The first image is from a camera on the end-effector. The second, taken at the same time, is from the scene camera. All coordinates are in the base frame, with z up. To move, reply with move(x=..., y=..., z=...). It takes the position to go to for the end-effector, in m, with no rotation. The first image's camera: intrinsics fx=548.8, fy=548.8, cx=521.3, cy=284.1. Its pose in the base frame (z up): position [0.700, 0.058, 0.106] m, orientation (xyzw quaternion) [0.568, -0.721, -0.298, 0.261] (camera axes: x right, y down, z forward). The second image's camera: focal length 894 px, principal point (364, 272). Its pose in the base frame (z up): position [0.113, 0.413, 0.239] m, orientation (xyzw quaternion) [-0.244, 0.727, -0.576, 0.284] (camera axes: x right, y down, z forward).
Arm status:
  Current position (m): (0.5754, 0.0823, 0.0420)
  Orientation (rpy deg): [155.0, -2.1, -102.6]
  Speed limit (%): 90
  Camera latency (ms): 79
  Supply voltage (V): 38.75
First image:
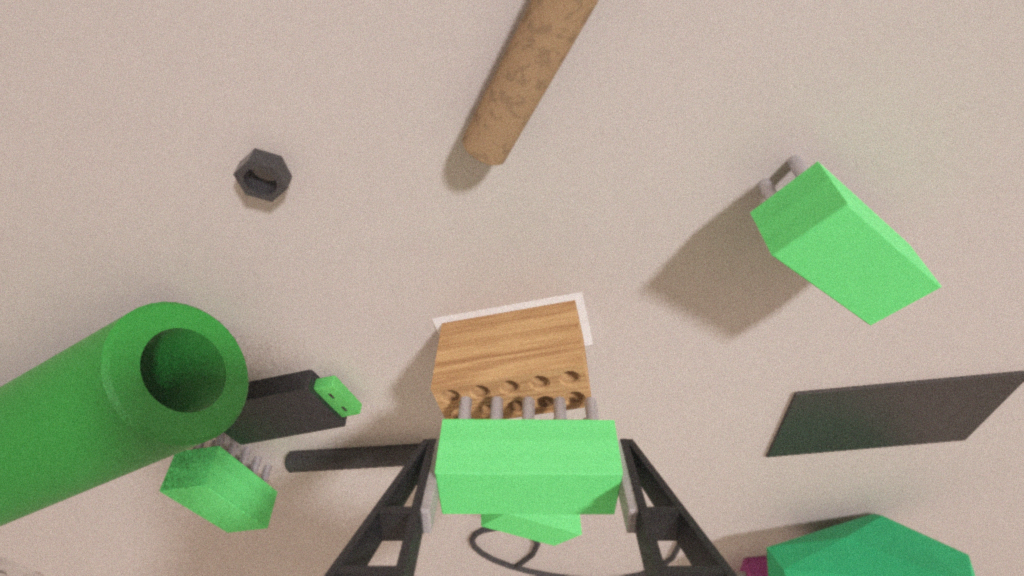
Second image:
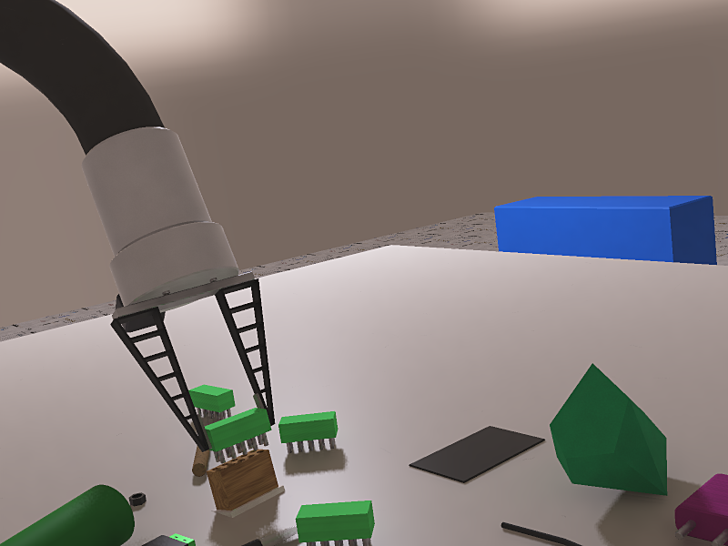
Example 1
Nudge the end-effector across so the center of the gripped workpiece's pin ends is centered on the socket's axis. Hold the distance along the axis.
move(x=0.5773, y=0.0860, z=0.0417)

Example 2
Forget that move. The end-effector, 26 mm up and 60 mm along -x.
move(x=0.5154, y=0.0823, z=0.0680)
